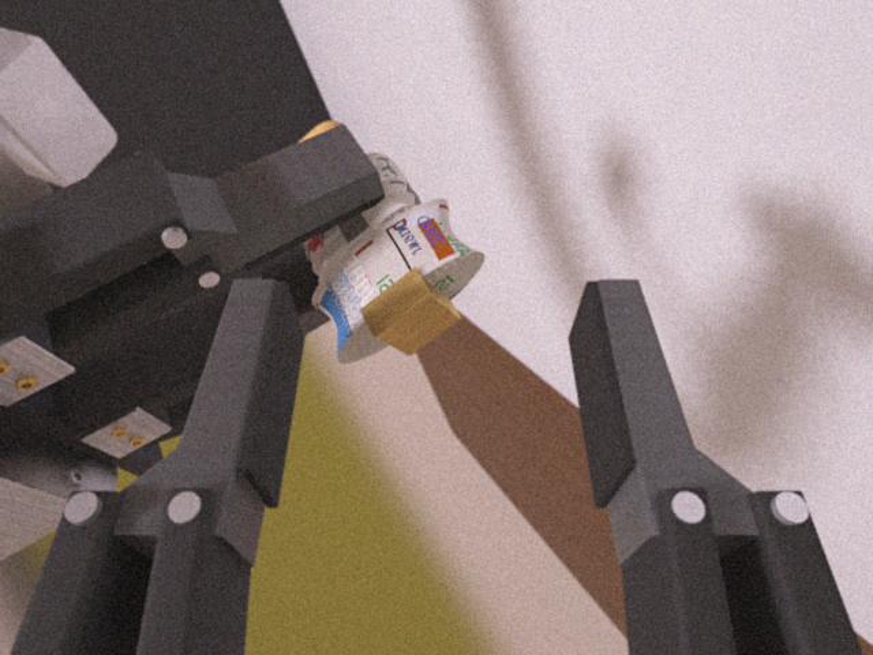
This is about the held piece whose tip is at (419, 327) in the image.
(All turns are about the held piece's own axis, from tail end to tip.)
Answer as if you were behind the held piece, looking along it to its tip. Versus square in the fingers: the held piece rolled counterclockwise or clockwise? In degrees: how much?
20 degrees clockwise
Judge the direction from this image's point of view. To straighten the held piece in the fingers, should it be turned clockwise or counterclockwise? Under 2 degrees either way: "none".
clockwise
